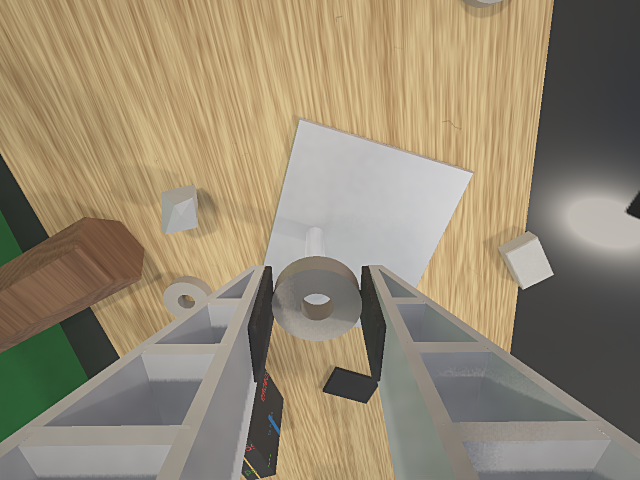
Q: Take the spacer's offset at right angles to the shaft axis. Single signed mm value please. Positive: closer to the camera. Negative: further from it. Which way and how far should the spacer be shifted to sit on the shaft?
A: -13.1
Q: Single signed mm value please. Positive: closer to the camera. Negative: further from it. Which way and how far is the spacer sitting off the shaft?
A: 13.1
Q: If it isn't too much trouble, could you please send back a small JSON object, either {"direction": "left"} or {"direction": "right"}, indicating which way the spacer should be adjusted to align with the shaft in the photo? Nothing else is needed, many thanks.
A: {"direction": "left"}
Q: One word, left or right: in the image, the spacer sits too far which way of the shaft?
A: right
